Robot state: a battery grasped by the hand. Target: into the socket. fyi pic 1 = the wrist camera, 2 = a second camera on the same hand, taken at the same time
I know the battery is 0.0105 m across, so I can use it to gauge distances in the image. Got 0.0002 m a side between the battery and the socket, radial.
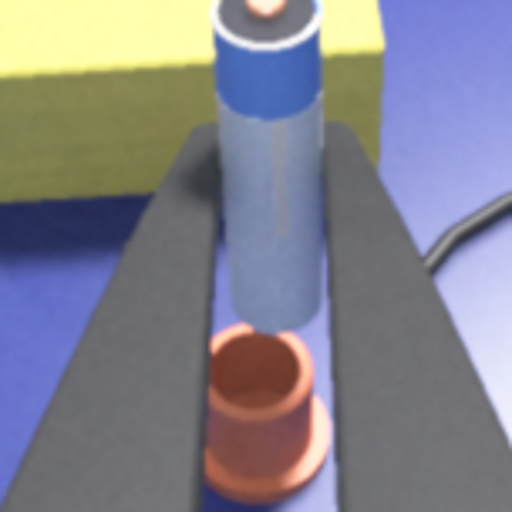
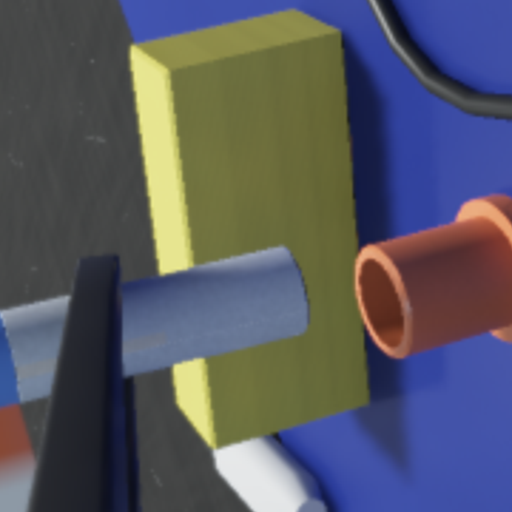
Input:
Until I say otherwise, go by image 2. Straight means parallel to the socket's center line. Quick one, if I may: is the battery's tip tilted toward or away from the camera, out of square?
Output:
Toward

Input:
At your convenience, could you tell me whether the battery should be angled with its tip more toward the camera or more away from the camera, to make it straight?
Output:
Away

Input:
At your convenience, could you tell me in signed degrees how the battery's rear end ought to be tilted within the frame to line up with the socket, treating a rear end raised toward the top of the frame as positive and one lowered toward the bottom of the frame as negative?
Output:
-2°

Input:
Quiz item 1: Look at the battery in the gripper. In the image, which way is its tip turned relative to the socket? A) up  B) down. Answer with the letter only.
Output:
B
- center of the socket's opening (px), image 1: (254, 369)
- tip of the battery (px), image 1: (276, 300)
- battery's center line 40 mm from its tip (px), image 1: (267, 40)
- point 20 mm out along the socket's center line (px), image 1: (248, 272)
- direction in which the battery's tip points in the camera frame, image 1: [0.01, 0.75, 0.66]
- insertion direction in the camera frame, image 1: [0.01, 0.71, 0.71]
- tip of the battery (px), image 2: (293, 289)
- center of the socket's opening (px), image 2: (380, 303)
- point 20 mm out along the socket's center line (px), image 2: (223, 347)
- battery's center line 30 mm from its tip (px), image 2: (45, 348)
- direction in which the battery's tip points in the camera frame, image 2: [0.96, -0.21, 0.19]
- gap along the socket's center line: 9.4 mm
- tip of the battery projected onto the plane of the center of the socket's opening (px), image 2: (365, 269)
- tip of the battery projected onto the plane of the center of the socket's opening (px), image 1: (278, 344)

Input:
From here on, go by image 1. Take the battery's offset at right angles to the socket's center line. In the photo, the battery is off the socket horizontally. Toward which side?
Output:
The right side

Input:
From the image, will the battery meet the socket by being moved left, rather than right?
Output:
Yes
